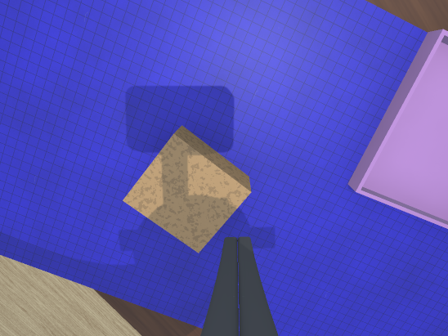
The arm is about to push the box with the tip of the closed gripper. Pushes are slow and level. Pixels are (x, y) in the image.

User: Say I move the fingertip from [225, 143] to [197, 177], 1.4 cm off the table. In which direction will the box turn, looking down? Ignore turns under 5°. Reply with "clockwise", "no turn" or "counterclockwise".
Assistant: no turn
